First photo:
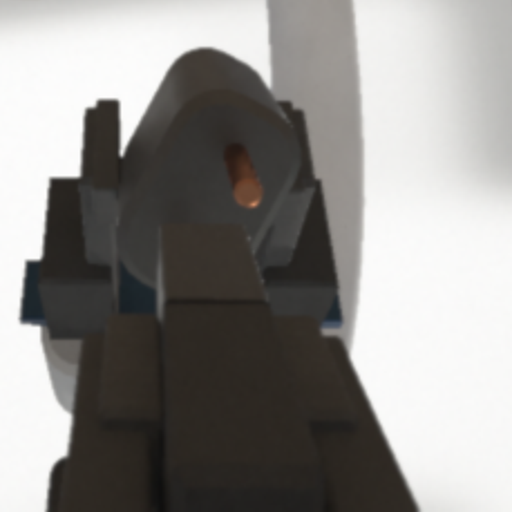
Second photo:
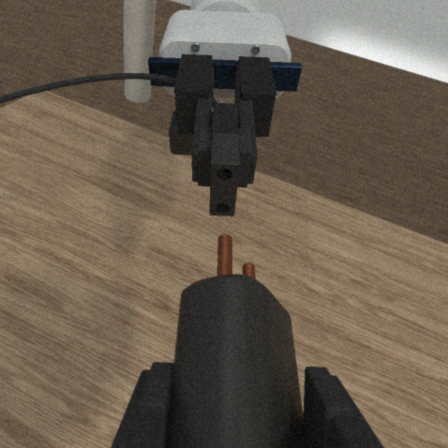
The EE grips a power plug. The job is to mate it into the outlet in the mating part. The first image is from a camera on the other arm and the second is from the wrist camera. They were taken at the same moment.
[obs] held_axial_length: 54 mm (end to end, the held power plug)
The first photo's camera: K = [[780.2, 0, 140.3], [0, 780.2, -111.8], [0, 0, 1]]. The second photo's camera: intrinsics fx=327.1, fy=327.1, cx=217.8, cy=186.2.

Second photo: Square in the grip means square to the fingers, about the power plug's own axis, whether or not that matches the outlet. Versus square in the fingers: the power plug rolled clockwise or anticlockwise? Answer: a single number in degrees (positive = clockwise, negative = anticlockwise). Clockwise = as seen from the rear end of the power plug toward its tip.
-28.1
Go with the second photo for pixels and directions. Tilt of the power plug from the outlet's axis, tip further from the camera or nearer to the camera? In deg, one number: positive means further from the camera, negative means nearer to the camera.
-2.1
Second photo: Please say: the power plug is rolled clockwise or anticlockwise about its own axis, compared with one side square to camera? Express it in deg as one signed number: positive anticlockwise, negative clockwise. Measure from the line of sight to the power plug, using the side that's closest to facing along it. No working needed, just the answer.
23.2
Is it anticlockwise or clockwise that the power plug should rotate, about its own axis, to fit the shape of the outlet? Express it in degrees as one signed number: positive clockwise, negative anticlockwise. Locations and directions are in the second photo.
28.1
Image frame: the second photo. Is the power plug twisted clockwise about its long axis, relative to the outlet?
no
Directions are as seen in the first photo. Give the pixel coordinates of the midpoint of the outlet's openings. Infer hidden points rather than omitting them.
(201, 347)
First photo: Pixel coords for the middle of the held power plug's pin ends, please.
(218, 247)
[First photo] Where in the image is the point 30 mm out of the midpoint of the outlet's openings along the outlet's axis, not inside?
(186, 237)
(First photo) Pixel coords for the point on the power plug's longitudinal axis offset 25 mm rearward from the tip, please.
(205, 182)
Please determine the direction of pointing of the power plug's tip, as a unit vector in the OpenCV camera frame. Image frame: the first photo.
[0.00, 0.02, -1.00]
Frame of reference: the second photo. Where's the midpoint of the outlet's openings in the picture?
(223, 192)
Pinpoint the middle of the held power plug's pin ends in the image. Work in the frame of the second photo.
(237, 251)
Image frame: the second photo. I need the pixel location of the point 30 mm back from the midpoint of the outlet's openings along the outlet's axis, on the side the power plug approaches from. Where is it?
(222, 260)
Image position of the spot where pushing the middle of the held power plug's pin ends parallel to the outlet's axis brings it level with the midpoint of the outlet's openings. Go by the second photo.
(235, 192)
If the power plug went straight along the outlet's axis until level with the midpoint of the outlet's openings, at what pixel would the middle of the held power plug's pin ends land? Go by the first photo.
(241, 348)
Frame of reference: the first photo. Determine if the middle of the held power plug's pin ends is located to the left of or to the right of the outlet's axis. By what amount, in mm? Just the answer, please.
4.7 mm right
